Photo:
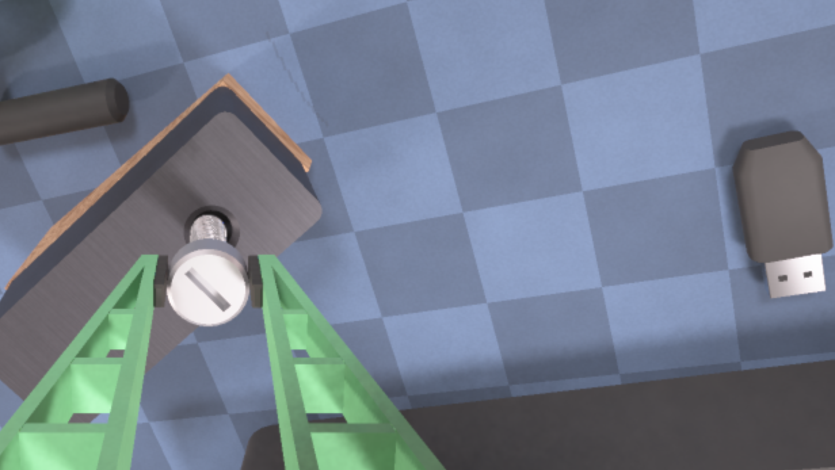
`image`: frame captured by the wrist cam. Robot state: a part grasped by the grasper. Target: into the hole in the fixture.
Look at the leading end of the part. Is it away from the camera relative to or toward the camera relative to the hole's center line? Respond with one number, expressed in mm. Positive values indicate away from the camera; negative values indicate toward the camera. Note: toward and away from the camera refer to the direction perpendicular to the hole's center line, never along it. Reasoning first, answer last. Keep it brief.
Tip at (208, 231), hole at (211, 232)
Gap along the axis ≈ 2.4 mm
Pushed straight in, it lands at (208, 228)
Its miss has a component of 4.4 px toward the camera
Scale that way ≈ 4.24 px/mm
Offset = 4.4 / 4.24 = 1.0 mm
Answer: -1.0
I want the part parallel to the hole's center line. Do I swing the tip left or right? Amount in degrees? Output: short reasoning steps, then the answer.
Tip at (208, 231)
30 mm back along its center line: (208, 281)
If it were straight, that would be at (208, 281)
The difference has a component of 0.0 px left
At about 5.34 px/mm, that's 0.0 / 5.34 = 0.0 mm
Its back end leans asin(0.0 / 30) = 0° that way
Answer: 0 degrees
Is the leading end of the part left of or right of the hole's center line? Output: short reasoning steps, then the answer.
Tip at (208, 231), hole at (211, 232)
Gap along the axis ≈ 2.4 mm
Pushed straight in, it lands at (208, 228)
Its miss has a component of 3.5 px left
Scale that way ≈ 4.45 px/mm
Offset = 3.5 / 4.45 = 0.8 mm
Answer: left
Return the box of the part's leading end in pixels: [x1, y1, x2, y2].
[191, 215, 225, 247]
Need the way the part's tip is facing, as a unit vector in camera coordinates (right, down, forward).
[-0.01, -0.25, 0.97]
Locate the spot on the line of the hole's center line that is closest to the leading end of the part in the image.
(211, 235)
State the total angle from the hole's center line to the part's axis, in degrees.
0
